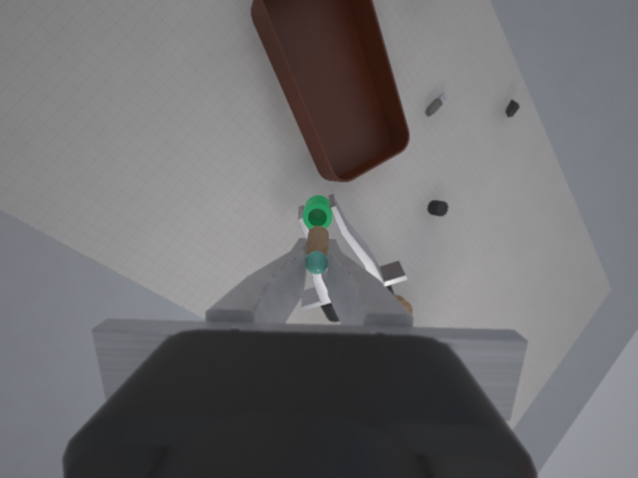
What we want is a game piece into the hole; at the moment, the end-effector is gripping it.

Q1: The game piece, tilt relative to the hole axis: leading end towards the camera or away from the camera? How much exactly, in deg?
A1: 0°
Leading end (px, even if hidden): [318, 235]
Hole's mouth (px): [317, 217]
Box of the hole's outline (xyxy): [307, 208, 327, 226]
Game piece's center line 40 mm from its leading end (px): [316, 265]
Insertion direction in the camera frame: [0.02, -0.42, 0.91]
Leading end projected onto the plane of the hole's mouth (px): [319, 221]
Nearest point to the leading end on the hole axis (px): [316, 231]
